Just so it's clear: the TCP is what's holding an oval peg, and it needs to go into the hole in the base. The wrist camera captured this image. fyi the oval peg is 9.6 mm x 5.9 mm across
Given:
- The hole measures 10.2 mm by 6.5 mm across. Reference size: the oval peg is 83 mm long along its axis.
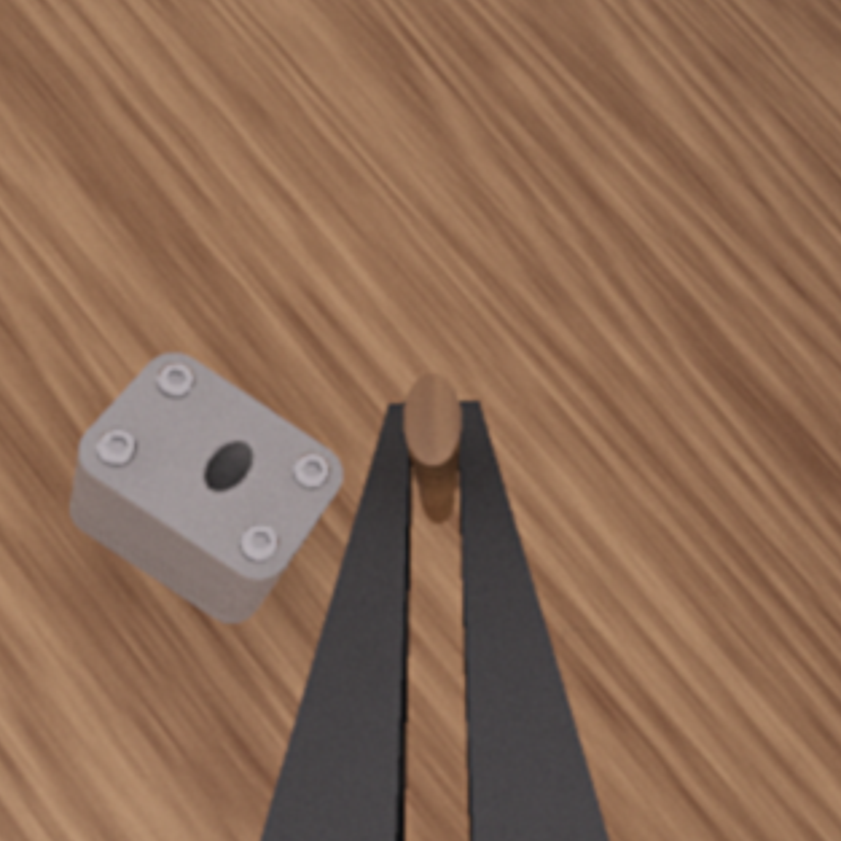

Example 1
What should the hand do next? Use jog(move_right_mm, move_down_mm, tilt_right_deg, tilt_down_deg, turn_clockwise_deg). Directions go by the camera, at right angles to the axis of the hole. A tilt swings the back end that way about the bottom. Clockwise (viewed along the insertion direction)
jog(-34.6, -2.2, 16, -17, 33)

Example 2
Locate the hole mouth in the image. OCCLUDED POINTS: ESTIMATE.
(229, 464)

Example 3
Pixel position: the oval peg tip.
(438, 495)

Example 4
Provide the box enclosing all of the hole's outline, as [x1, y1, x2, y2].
[205, 439, 253, 490]

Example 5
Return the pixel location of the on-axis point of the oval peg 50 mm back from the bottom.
(435, 459)

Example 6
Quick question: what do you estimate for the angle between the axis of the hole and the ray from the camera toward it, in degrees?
23°

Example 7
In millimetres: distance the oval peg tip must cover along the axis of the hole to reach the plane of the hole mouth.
5.5 mm

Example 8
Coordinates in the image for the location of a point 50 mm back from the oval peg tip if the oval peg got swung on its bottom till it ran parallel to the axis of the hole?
(545, 366)

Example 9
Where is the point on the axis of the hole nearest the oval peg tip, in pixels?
(235, 452)

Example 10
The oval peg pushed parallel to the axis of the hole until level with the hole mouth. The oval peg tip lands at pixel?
(428, 507)

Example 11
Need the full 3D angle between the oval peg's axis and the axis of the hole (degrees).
23°

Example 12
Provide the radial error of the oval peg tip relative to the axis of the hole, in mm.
34.7 mm
